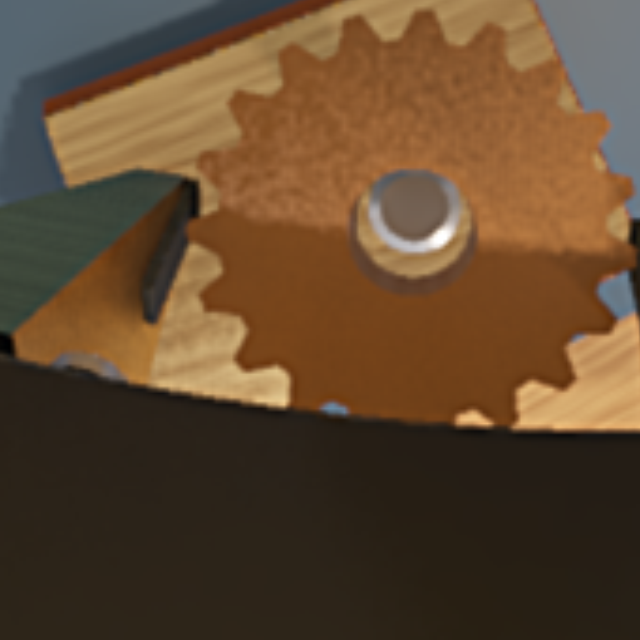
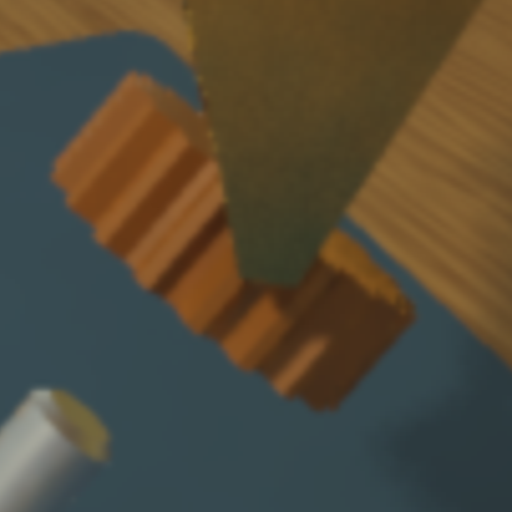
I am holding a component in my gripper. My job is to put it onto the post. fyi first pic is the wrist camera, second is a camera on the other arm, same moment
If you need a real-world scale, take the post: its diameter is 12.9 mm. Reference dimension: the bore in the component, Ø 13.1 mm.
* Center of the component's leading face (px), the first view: (413, 220)
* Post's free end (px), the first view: (414, 208)
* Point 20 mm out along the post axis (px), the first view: (413, 219)
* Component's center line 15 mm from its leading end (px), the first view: (412, 232)
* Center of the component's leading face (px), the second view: (193, 284)
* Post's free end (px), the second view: (80, 415)
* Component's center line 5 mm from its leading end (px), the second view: (218, 254)
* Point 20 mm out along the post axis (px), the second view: (181, 297)
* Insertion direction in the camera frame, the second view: [-0.63, 0.77, 0.13]
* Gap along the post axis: 22 mm
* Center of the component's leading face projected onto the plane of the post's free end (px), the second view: (80, 415)
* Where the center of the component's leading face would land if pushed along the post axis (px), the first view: (414, 208)
